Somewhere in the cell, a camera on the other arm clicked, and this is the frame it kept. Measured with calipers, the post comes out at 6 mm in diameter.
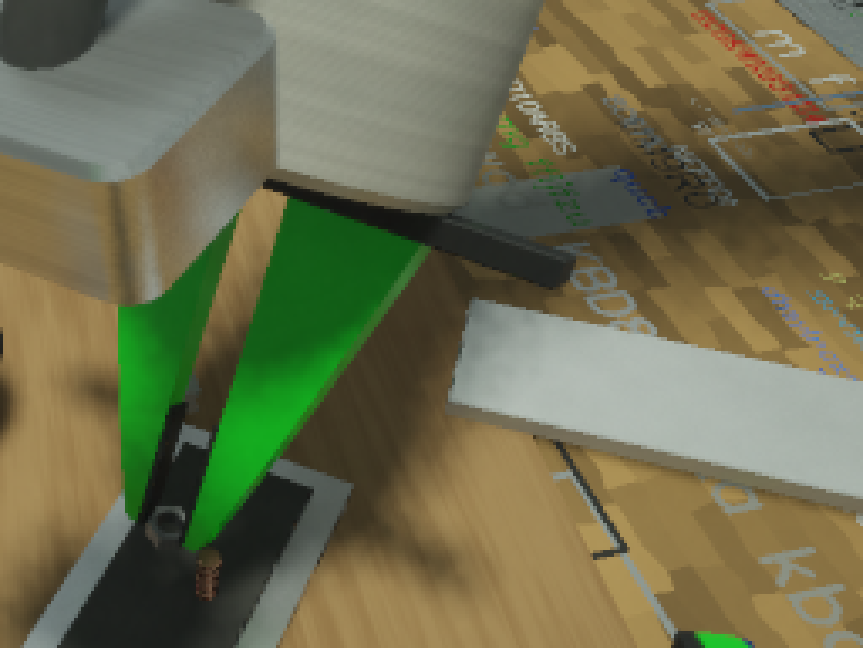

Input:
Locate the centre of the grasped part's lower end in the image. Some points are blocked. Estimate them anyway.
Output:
(167, 533)

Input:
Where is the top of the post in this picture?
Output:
(209, 557)

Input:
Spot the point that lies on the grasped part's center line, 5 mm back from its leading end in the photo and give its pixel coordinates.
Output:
(169, 522)

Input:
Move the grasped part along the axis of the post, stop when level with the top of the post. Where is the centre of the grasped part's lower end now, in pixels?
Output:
(167, 536)

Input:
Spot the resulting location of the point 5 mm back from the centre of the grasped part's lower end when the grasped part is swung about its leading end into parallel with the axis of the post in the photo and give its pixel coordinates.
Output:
(168, 521)

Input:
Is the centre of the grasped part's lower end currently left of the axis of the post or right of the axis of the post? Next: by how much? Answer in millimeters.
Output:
left, 10.6 mm

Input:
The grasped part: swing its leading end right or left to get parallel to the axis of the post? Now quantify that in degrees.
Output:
Hard to tell from this view: somewhere between 4.0 deg left and 29.0 deg right. A closer look or another angle would help.

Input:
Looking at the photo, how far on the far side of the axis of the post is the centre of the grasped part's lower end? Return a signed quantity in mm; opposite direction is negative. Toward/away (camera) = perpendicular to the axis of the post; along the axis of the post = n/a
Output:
5.6

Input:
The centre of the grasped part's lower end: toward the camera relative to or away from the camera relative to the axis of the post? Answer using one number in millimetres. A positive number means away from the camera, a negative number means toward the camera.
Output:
5.6

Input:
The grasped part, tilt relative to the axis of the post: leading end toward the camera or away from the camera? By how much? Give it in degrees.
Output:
Unclear from this view: somewhere between 18.0 deg toward and 15.0 deg away. A closer look or another angle would help.
